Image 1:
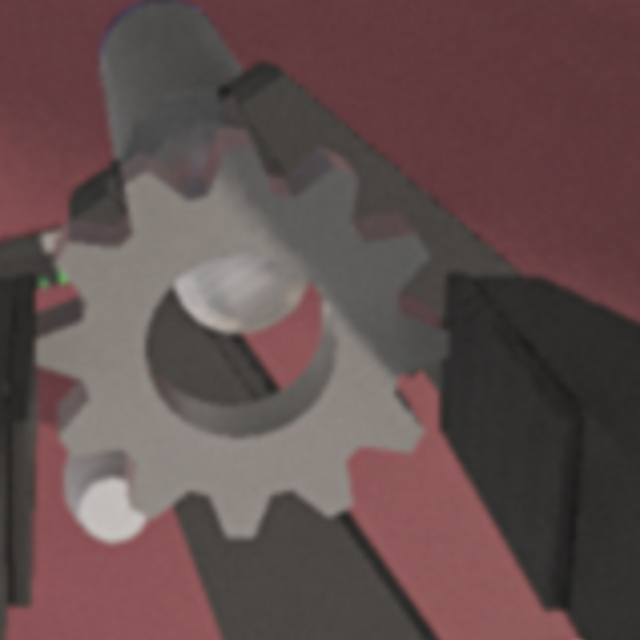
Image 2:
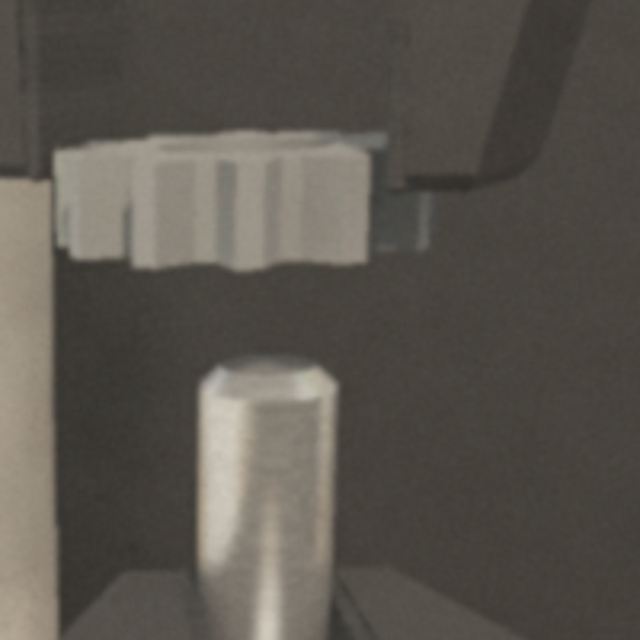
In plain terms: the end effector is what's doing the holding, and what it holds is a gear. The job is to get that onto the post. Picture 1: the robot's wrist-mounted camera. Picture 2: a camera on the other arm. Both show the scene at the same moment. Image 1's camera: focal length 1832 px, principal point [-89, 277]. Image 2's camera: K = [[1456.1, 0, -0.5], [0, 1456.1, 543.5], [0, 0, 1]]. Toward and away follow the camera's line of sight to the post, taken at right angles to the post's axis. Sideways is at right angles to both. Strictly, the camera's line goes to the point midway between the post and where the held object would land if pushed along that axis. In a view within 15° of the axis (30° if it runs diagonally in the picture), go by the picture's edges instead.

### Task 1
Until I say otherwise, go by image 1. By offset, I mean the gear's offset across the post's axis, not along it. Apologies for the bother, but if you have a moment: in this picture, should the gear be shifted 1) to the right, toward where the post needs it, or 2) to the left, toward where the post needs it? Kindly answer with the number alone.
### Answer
1

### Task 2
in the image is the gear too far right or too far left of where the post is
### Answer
too far left

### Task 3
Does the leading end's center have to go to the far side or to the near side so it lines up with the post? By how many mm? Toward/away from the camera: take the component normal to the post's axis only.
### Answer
near side, 0.4 mm

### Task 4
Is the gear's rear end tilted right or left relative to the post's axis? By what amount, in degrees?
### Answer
0 degrees

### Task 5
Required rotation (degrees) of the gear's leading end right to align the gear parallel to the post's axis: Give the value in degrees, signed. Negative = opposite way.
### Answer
0
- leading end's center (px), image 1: [231, 320]
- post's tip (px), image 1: [243, 273]
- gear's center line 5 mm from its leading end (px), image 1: [236, 336]
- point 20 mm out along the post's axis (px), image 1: [266, 335]
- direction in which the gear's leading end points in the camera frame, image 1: [0.07, -0.26, 0.96]
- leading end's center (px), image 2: [243, 240]
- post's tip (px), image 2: [268, 364]
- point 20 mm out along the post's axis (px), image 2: [272, 140]
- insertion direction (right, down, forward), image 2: [0.04, 0.94, 0.33]
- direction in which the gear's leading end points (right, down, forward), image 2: [0.04, 0.94, 0.33]
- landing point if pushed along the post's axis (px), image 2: [242, 364]
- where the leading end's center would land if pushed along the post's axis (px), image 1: [220, 285]
